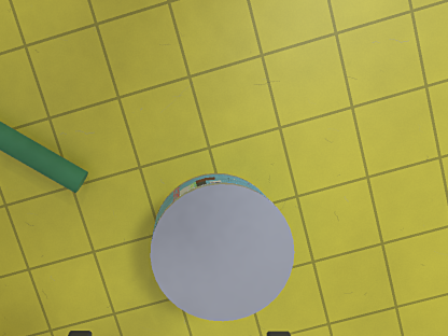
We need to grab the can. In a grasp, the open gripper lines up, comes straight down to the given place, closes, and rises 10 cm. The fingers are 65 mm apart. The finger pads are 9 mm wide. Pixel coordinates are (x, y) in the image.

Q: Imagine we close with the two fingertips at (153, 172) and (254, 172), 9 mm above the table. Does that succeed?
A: No.
